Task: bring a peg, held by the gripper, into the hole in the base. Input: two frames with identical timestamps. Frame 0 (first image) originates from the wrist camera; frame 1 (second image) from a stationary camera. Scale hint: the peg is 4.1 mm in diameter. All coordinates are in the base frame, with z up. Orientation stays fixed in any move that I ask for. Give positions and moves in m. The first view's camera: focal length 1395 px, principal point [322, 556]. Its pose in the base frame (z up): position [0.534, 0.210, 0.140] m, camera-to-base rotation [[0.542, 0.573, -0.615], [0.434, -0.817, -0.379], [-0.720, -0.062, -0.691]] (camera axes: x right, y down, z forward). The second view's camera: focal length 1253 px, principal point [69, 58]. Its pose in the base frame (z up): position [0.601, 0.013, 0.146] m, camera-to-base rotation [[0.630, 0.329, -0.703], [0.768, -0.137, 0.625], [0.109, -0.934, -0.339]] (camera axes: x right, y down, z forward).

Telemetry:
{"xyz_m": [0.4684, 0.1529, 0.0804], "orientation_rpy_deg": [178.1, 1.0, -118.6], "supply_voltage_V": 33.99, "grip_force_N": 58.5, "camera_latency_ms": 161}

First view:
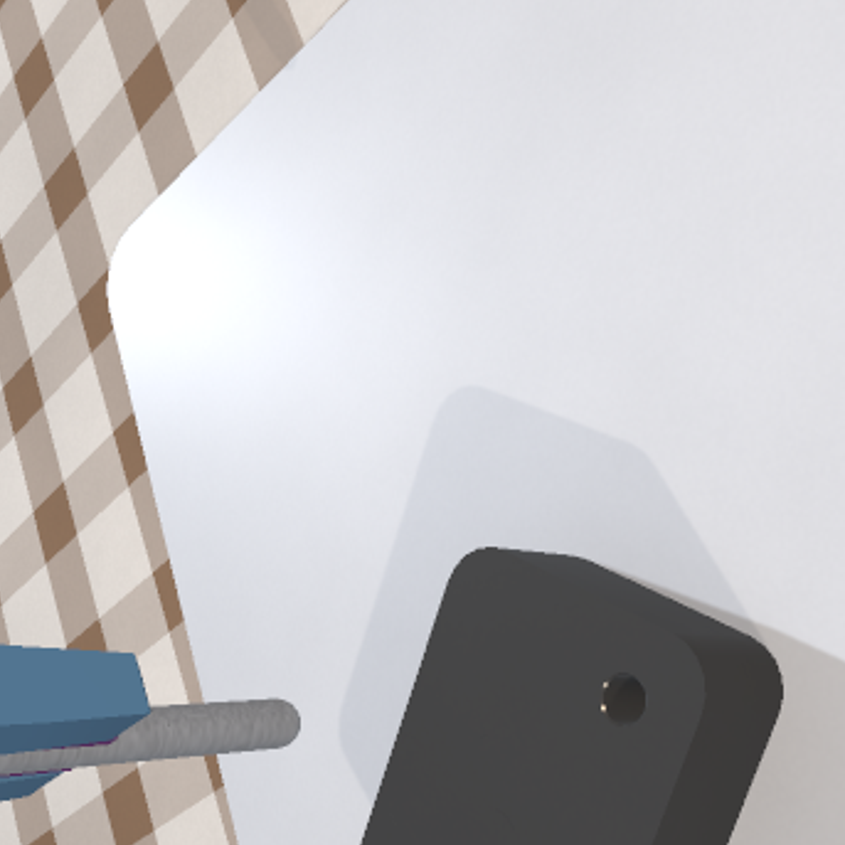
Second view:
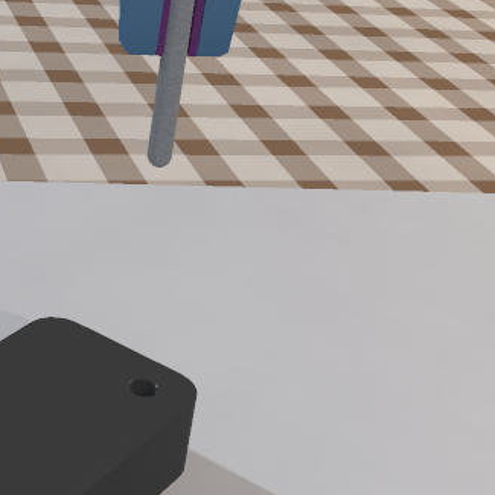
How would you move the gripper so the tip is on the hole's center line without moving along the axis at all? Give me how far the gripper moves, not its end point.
[0.0014, 0.0031, 0.0000]
